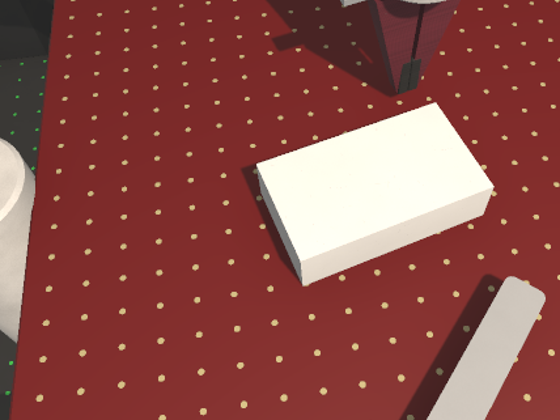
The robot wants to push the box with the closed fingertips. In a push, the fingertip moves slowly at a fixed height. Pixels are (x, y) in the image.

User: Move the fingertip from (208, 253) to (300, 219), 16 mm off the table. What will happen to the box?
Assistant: It slides along with almost no turn.
